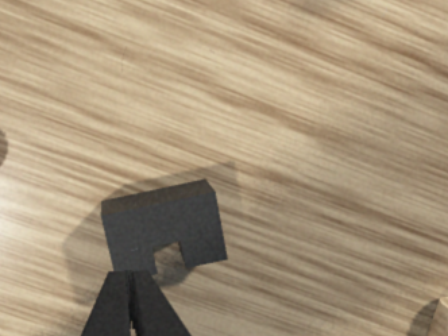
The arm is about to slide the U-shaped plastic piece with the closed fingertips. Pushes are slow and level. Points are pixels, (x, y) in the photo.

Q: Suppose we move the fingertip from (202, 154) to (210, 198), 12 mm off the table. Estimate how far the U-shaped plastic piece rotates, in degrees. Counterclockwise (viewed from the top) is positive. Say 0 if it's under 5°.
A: -15
